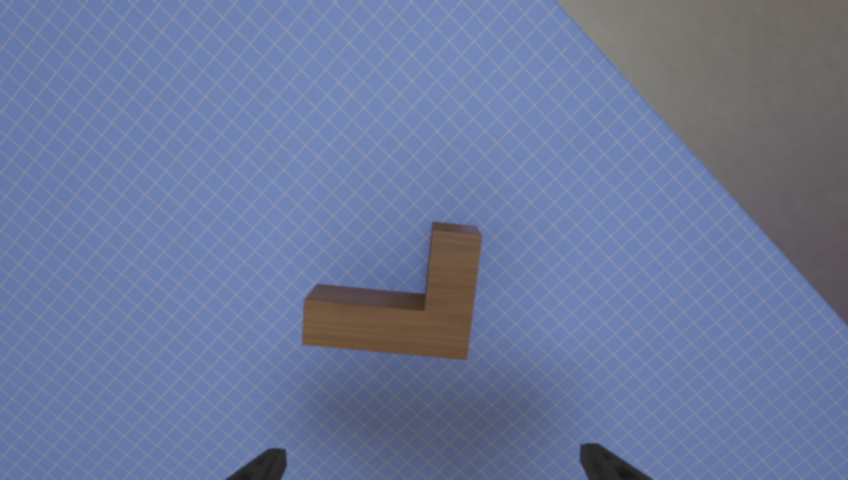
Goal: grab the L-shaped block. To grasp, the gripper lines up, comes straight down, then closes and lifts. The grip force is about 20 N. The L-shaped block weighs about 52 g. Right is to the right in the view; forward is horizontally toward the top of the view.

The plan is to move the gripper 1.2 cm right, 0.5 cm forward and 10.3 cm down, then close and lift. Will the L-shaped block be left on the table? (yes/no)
yes
